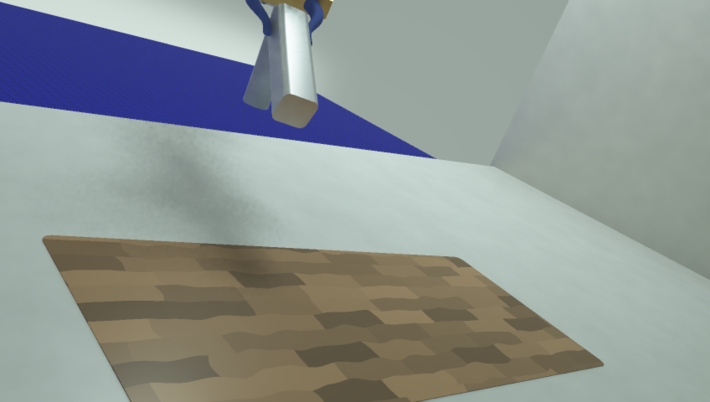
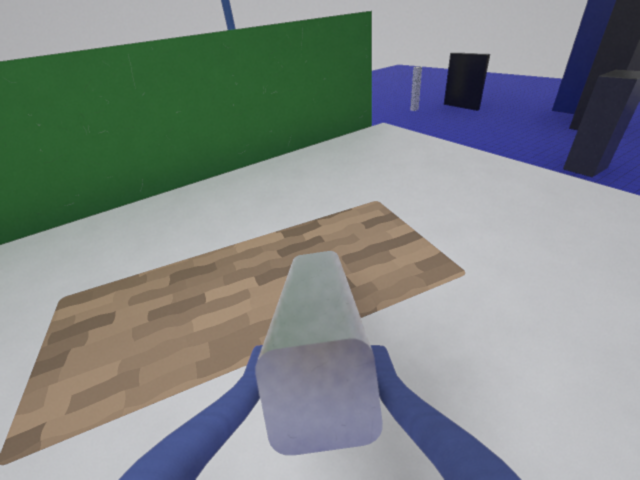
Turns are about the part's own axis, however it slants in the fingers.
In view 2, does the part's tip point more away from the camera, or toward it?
away

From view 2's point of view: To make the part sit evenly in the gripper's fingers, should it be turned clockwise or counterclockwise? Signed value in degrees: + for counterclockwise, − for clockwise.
-8.3

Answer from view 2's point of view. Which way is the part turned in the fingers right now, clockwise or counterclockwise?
counterclockwise
